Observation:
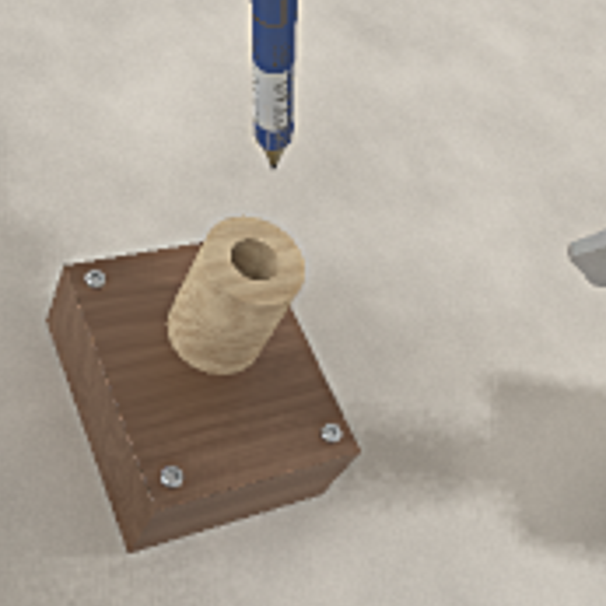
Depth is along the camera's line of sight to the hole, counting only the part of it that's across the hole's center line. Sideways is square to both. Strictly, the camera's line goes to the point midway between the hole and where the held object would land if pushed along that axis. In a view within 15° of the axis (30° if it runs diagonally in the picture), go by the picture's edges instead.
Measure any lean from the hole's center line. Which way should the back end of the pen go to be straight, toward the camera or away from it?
Away from the camera, by 17°.
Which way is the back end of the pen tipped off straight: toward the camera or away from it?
The back end is tipped toward the camera.
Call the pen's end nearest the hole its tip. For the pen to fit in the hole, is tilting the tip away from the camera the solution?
No
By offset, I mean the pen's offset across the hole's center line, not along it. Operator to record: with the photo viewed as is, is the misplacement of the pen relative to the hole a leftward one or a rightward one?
Leftward
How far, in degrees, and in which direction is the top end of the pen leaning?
14° to the left
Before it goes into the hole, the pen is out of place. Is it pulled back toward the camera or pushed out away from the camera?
Pushed out
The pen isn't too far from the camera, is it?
Yes, it is.
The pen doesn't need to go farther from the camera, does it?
No, it doesn't.
